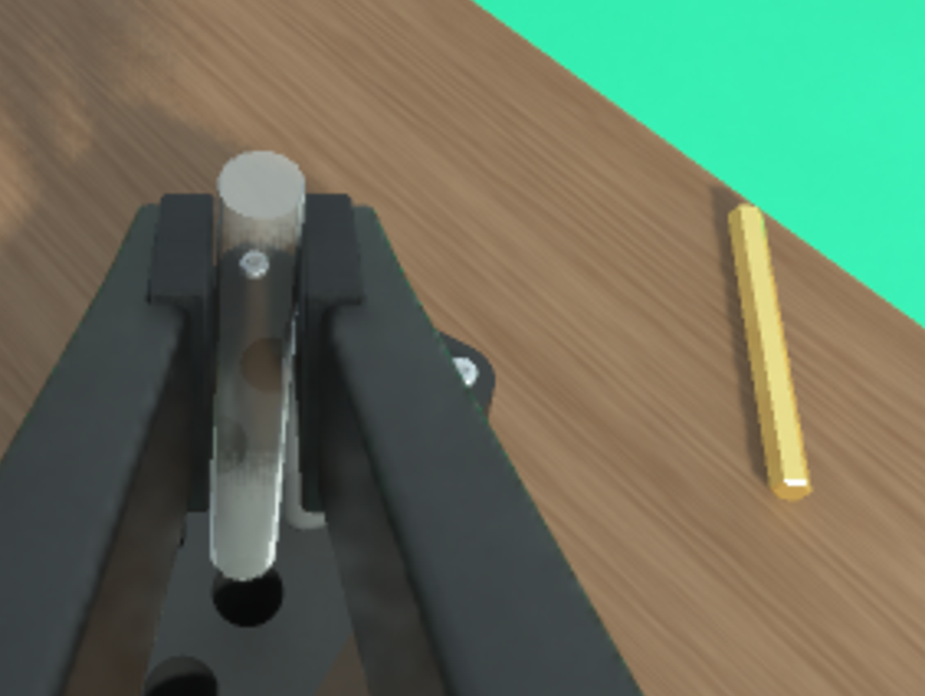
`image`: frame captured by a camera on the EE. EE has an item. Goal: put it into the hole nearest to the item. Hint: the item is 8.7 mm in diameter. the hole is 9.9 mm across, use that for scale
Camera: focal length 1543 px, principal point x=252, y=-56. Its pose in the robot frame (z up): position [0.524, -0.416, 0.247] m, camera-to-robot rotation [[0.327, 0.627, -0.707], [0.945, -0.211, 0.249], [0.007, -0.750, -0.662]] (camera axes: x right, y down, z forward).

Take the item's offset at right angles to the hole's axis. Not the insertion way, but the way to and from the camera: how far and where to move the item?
1.1 mm farther from the camera

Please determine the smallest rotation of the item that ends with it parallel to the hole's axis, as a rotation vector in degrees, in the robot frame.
[1, 0, 0]

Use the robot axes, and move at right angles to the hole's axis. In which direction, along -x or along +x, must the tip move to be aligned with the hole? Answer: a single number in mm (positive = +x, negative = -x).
-0.8

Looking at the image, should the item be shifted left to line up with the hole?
No

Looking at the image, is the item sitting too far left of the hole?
Yes

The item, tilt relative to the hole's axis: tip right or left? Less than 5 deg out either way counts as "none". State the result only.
none

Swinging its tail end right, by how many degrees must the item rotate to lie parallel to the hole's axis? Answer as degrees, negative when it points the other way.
-1

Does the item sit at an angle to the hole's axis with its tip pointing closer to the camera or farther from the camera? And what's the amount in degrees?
0 deg
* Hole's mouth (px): x=247, y=591
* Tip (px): x=242, y=551
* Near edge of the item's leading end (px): x=242, y=580
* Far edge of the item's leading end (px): x=242, y=523
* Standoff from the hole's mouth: 13.4 mm
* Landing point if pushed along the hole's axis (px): x=242, y=599
